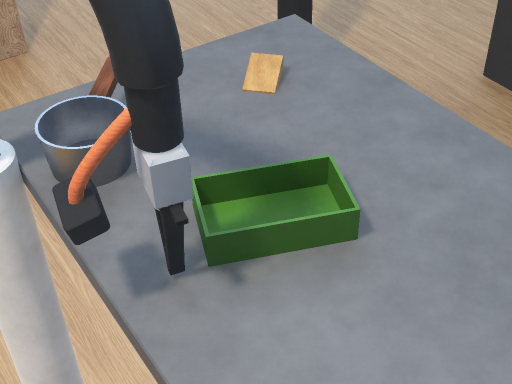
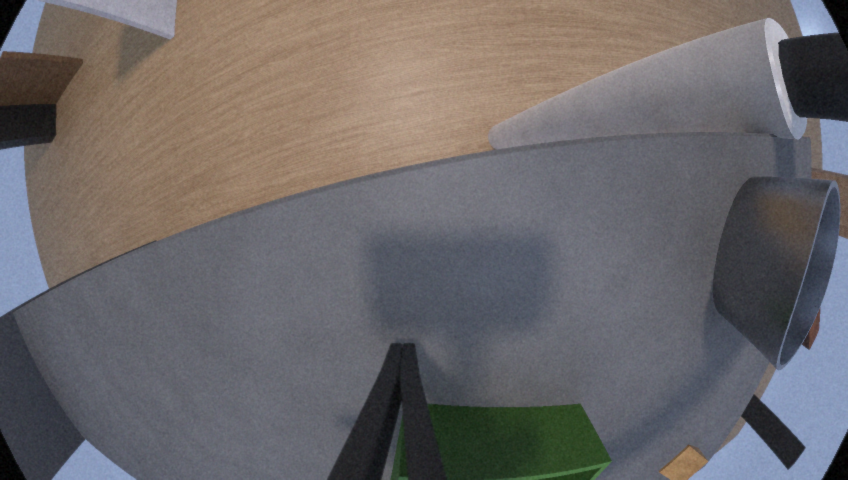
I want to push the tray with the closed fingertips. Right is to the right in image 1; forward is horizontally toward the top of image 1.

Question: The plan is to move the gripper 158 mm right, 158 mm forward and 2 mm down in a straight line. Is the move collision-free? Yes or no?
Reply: No
